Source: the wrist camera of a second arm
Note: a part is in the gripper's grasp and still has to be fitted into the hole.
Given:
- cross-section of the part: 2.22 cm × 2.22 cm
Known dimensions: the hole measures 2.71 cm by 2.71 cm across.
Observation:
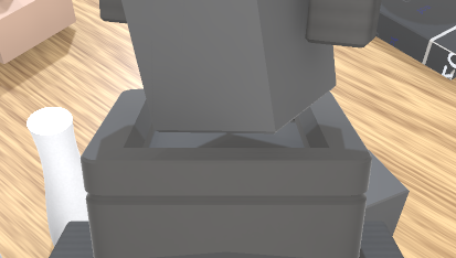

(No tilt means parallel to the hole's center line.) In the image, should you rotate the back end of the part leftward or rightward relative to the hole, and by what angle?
Rightward, 10°

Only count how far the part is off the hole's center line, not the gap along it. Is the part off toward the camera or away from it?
toward

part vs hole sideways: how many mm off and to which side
3.6 mm, right

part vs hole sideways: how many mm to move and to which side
3.6 mm, left

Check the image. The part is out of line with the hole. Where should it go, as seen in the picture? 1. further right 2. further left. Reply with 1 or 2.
2
